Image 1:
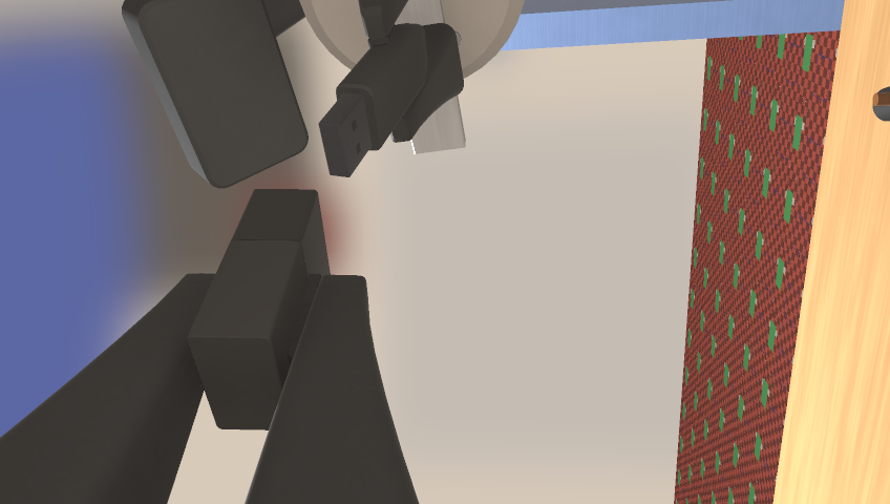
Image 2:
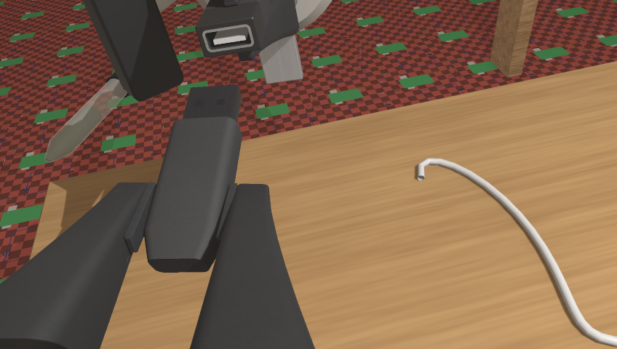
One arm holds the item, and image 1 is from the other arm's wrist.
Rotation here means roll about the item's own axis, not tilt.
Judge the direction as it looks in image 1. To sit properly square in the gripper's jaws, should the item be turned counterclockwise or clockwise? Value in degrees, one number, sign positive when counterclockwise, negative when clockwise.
6.2
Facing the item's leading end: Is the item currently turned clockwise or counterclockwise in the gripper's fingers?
Clockwise
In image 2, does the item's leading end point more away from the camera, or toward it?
Away
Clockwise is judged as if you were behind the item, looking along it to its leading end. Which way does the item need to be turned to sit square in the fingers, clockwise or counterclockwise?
Clockwise
